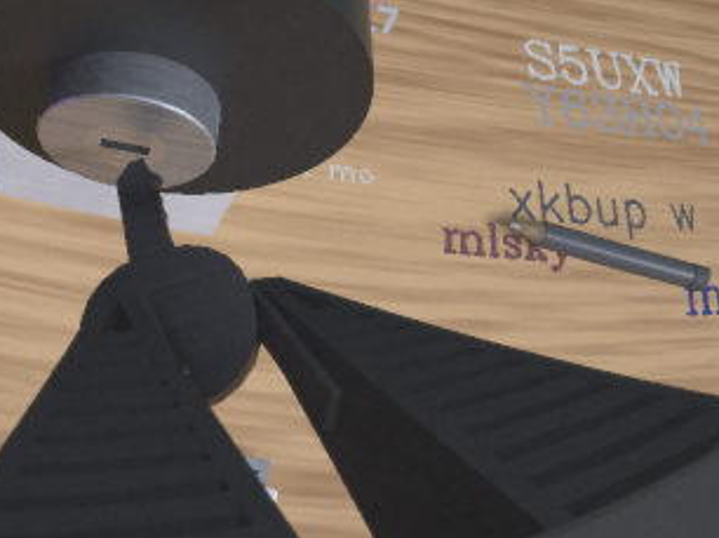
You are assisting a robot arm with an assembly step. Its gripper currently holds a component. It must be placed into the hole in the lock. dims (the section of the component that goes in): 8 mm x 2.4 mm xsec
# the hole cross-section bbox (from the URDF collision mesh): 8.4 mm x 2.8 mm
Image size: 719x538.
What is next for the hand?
Tilt the component's rear end 17° left and 9° away from the camera, pivoting on its tip. Twist it 28° clockwise, as seen from its rear end. Shift the component 0.27 cm left. Then guide it straight in.

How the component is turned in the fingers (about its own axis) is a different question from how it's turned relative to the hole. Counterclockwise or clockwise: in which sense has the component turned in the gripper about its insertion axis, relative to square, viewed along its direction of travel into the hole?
Counterclockwise
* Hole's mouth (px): (125, 146)
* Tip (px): (138, 163)
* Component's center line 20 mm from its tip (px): (157, 265)
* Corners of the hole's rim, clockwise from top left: (101, 138), (150, 147), (147, 155), (99, 146)
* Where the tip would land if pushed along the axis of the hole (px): (140, 148)
